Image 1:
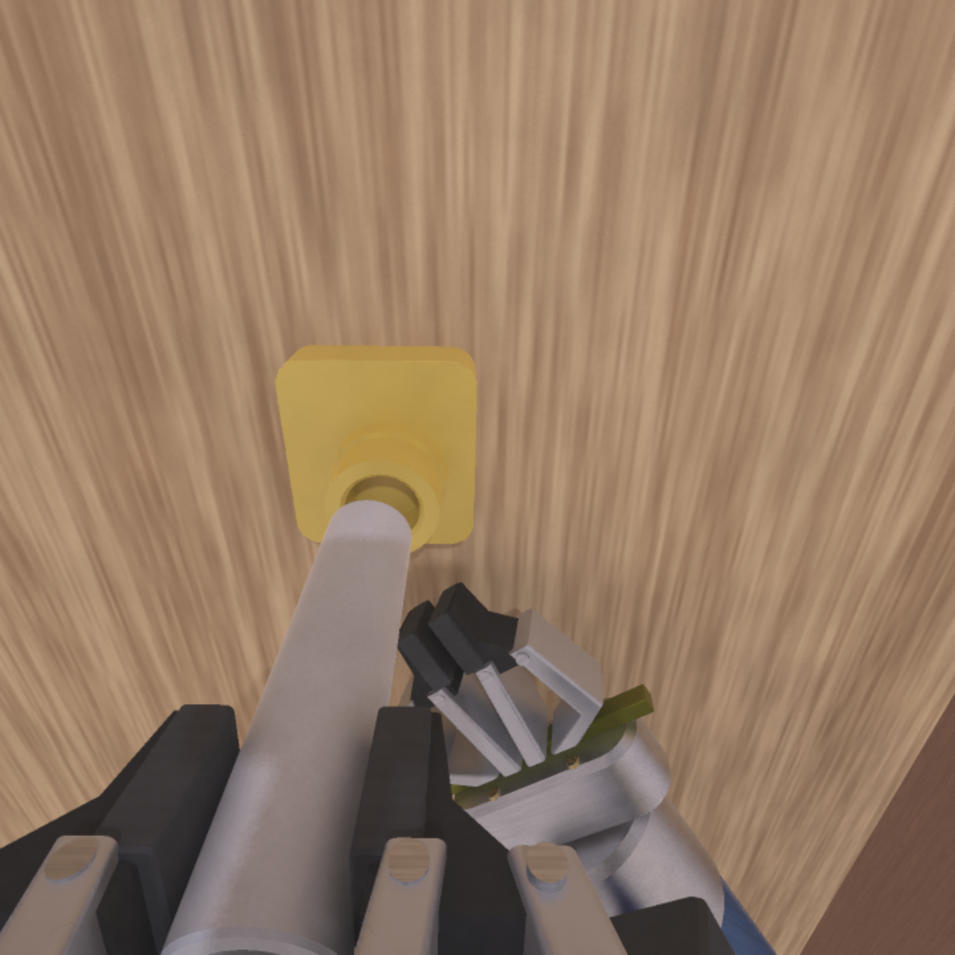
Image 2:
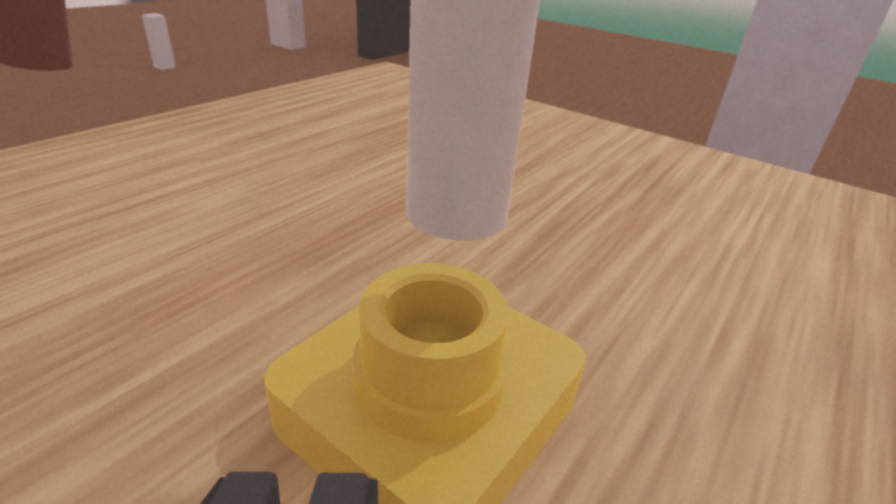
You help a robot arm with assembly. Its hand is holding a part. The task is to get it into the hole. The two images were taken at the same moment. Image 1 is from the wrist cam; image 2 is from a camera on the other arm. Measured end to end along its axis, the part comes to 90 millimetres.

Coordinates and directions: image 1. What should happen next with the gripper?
Move the part 1.6 mm right and 5.8 mm farther from the camera. Then slide it straight in.
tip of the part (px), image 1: (369, 536)
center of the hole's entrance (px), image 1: (382, 511)
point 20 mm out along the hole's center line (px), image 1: (372, 550)
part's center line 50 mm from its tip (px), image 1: (328, 693)
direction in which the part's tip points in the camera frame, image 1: [0.00, -0.47, 0.88]
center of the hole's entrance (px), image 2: (434, 305)
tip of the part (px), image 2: (456, 213)
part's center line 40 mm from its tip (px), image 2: (473, 14)
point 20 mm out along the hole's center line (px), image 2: (439, 231)
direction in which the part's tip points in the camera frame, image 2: [-0.06, 0.83, 0.55]
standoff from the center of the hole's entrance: 22.0 mm
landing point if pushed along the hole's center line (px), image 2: (450, 293)
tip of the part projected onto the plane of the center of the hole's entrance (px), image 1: (380, 494)
